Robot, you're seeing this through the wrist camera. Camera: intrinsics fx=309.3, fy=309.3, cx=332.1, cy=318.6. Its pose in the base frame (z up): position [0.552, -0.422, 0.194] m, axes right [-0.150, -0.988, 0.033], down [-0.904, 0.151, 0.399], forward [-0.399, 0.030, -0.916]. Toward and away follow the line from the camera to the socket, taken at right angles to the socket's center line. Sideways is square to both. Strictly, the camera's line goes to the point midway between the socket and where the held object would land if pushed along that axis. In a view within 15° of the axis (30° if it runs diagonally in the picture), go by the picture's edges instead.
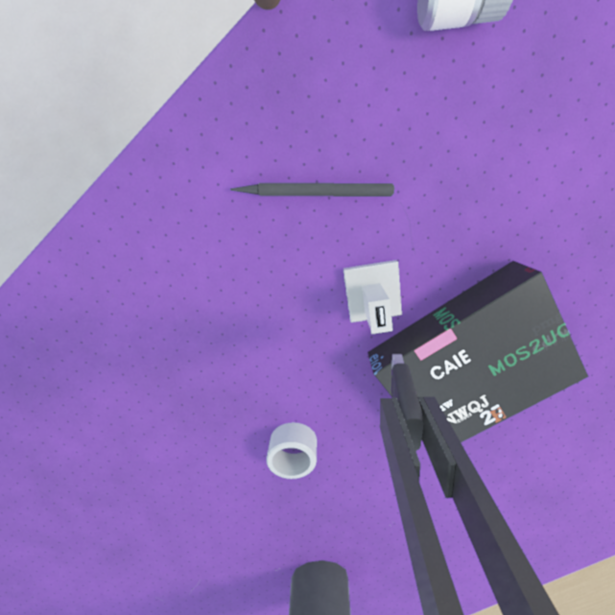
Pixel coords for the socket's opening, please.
(380, 316)
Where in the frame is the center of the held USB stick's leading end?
(396, 364)
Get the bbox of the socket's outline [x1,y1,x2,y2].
[374, 305, 386, 327]
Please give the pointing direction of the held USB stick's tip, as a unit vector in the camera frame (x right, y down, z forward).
[0.06, -0.42, 0.91]
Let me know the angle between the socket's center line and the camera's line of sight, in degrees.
25
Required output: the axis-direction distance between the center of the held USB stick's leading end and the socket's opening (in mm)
26
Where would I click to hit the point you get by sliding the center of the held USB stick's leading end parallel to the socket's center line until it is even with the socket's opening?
(386, 340)
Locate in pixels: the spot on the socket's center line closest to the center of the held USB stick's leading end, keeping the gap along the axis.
(390, 338)
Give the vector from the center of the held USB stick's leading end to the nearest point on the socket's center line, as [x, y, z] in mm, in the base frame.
[15.2, 2.0, 0.0]
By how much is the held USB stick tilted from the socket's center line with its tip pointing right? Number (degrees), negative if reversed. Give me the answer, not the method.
5
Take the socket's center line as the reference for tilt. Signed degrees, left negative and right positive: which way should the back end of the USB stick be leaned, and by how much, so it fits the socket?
+5°
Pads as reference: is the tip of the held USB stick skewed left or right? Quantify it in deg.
4 degrees right
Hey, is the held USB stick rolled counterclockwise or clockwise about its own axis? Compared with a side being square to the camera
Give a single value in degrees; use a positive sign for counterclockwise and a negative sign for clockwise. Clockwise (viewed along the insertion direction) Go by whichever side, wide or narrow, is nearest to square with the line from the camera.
-14
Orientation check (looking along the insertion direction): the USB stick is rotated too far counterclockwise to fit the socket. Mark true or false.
False
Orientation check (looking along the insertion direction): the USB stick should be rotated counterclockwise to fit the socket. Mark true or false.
True
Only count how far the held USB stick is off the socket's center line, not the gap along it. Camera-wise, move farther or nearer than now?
Nearer
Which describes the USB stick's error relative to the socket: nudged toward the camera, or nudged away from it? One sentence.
It's nudged away from the camera.
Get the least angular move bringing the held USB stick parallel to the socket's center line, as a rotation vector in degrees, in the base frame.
[5, 0, 0]
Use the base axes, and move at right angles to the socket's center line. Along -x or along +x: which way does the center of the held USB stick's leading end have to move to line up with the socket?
+x
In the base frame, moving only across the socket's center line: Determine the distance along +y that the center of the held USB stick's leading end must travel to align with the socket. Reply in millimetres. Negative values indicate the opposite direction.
2
